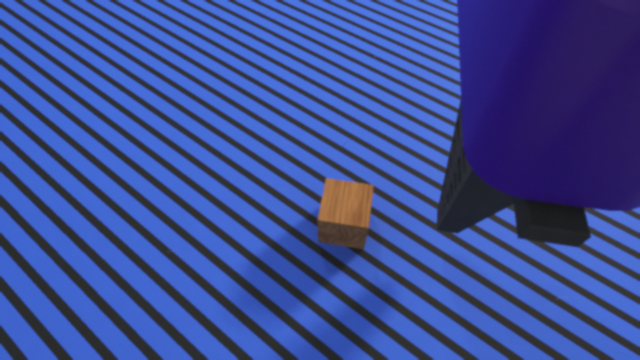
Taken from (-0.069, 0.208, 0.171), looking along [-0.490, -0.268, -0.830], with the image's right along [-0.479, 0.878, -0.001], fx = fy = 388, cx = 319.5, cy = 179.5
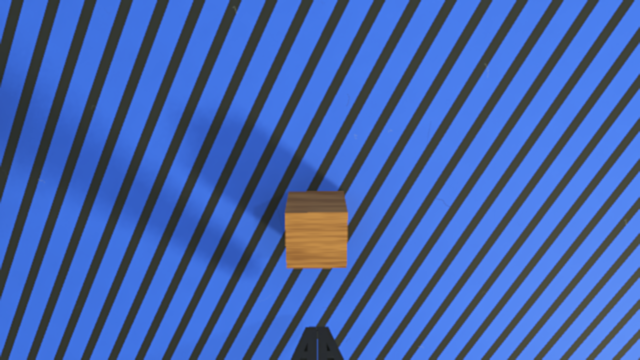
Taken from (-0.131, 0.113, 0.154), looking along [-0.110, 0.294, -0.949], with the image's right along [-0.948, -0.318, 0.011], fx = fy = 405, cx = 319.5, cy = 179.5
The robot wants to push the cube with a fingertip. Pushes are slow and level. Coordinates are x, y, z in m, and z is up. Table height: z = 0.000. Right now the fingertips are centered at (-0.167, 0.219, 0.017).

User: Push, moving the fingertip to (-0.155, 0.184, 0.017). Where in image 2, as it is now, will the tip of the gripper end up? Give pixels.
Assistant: (316, 254)

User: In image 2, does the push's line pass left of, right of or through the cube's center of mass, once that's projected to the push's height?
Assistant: Through it

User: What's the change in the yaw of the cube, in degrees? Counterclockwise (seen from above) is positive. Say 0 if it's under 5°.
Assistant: 0
